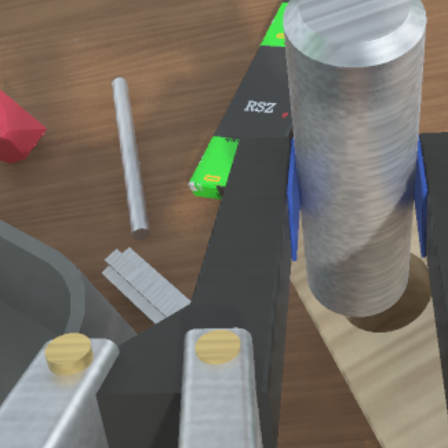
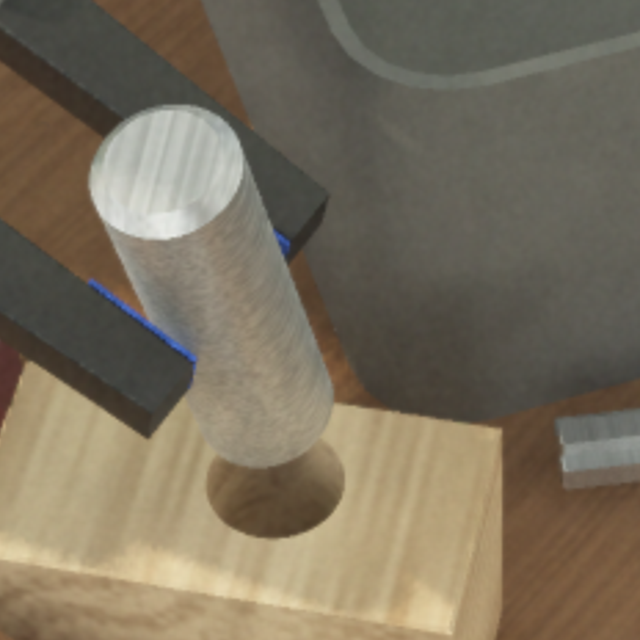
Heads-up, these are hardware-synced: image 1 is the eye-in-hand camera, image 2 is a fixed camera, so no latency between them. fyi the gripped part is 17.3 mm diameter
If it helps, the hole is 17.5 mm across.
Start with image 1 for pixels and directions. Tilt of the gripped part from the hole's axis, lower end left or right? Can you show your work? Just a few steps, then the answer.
Lower end at (357, 279)
50 mm back along its center line: (355, 68)
If it were straight, that would be at (264, 79)
The difference has a component of 86.9 px right
At about 7.78 px/mm, that's 86.9 / 7.78 = 11.2 mm
Its rear end leans asin(11.2 / 50) = 13° that way, so its lower end points left
Final answer: Left
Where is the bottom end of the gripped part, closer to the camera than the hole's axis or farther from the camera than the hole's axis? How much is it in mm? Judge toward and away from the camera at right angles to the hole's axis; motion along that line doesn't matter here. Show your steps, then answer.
Image 1: lower end at (357, 279), hole at (384, 289)
Image 2: lower end at (268, 411), hole at (275, 481)
Let g be the gap along the axis, d the offset away from image 1's camera, and s the offset to the right in image 1
s ≈ -3.6 mm
In image 1 it looks 3.4 mm out along the axis: 0.55 g + 0.84 d + 0.02 s = 3.4
In image 2 it looks 8.7 mm out along the axis: 0.6 g - 0.32 d - 0.73 s = 8.7
Solving: g = 9.1 mm, d = -1.8 mm
Final answer: 1.8 mm closer
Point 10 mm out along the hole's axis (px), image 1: (371, 259)
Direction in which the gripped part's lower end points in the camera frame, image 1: [0.03, 0.62, 0.78]
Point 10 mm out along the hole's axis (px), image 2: (271, 432)
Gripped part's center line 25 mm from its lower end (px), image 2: (227, 315)
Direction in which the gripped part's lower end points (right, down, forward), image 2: [0.17, 0.56, 0.81]
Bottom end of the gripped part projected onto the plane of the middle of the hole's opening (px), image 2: (271, 456)
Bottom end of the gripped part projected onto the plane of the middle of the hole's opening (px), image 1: (369, 305)
